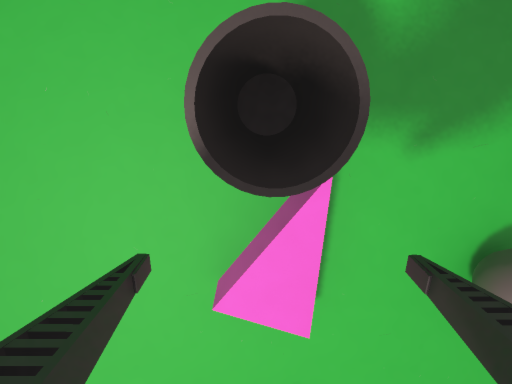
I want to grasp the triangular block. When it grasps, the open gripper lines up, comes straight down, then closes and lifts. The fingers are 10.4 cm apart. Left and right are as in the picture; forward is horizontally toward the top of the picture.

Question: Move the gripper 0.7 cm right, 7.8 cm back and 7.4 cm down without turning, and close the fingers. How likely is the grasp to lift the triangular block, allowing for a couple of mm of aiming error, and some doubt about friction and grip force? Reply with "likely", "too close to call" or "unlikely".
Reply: too close to call
